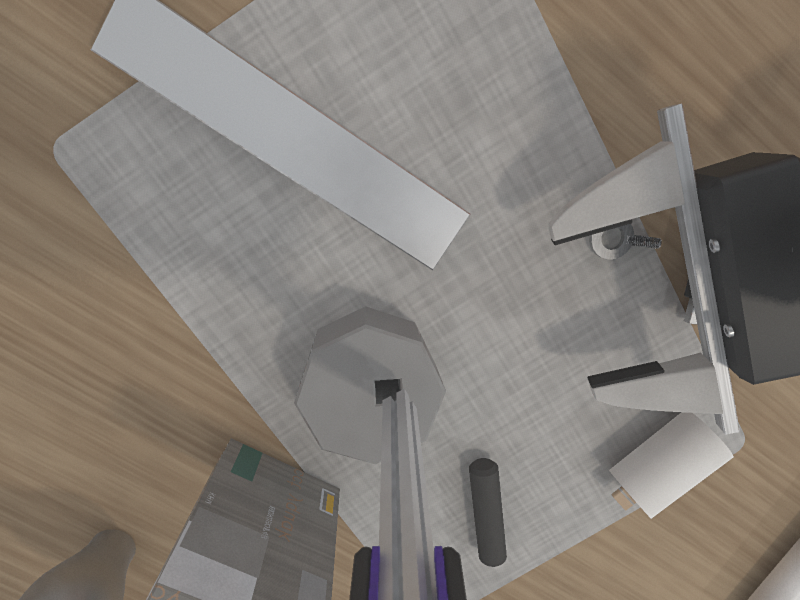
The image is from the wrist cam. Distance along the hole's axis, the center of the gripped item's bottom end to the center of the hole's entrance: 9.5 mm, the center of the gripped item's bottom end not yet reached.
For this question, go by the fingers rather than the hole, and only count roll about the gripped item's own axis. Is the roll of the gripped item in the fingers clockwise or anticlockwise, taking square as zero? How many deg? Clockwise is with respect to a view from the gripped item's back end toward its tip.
30° anticlockwise
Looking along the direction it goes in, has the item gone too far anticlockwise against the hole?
Yes
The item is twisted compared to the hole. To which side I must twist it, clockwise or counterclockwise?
Clockwise
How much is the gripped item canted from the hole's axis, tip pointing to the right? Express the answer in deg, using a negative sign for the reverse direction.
3
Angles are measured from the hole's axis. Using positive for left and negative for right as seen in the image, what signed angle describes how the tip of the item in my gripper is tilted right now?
-3°
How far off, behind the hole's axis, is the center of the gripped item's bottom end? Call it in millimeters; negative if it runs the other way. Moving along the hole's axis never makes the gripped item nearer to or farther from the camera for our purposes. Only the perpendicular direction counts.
1
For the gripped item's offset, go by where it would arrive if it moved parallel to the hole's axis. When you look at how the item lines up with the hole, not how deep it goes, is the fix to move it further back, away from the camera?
No
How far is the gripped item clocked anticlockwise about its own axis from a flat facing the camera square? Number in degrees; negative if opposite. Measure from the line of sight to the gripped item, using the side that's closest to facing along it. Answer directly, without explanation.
27
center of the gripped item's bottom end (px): (399, 404)
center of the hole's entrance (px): (388, 392)
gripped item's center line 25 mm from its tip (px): (401, 436)
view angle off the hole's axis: 25°
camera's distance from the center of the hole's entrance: 20.7 cm
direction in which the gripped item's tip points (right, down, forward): [-0.02, -0.25, 0.97]
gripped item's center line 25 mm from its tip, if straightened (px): (404, 436)
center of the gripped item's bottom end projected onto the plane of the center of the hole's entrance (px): (398, 394)
